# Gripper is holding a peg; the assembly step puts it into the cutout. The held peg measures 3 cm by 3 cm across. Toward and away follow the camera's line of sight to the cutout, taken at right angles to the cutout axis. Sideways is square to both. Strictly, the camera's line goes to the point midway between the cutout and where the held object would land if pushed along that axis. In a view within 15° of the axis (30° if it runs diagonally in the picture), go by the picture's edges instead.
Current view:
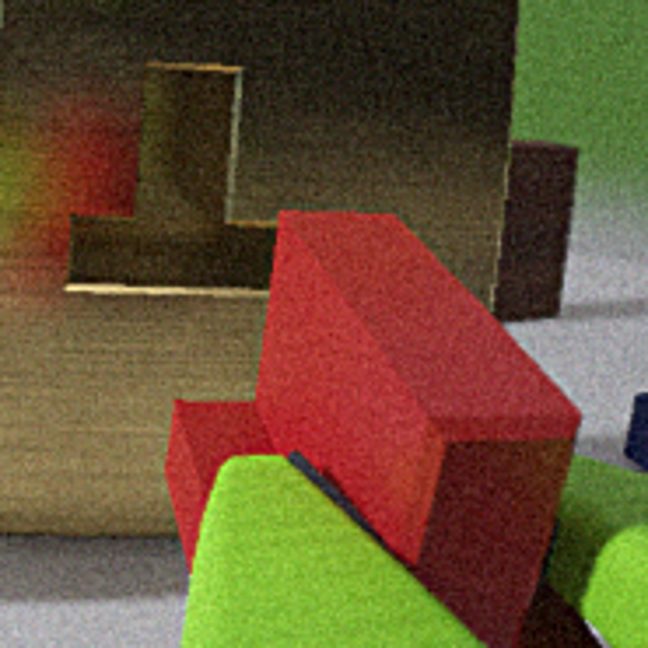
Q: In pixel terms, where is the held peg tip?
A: (315, 344)
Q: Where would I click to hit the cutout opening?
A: (186, 180)
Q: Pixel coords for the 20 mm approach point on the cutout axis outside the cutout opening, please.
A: (229, 203)
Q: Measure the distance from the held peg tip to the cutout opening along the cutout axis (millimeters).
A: 43.3 mm
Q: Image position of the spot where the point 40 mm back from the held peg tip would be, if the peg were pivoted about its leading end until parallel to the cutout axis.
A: (491, 480)
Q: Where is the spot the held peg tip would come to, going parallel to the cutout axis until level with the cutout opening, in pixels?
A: (204, 261)
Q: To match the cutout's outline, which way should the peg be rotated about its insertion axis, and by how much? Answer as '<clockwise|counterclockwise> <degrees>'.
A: clockwise 2
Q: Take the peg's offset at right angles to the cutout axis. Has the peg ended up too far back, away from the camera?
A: Yes
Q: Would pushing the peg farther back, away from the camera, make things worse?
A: Yes
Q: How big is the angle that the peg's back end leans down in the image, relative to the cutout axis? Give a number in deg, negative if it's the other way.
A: +10
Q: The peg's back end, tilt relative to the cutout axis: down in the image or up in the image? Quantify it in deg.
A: down, 10 degrees
